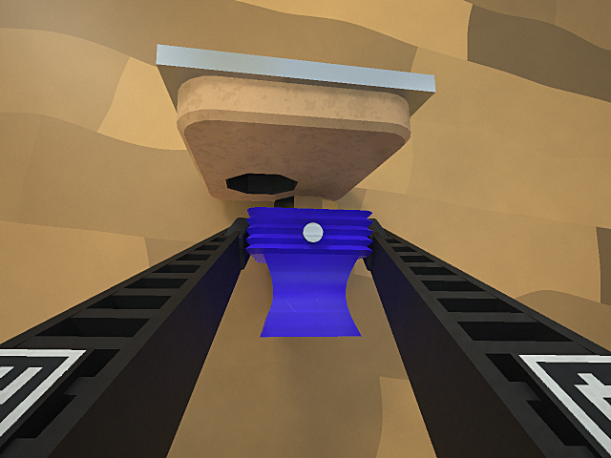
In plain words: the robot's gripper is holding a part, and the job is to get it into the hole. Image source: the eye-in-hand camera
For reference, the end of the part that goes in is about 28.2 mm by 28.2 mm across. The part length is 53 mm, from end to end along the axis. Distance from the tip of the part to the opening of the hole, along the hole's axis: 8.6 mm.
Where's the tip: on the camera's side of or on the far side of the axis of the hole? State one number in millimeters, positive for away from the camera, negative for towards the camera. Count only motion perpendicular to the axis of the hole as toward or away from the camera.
1.6
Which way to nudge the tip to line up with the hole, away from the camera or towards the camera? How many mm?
towards, 1.6 mm
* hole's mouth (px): [261, 185]
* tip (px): [305, 204]
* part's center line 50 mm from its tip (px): [304, 317]
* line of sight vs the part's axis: 75 deg
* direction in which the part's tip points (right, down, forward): [0.01, -0.98, 0.17]
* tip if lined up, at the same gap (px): [261, 203]
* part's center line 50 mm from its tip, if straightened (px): [307, 316]
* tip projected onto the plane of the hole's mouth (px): [304, 186]
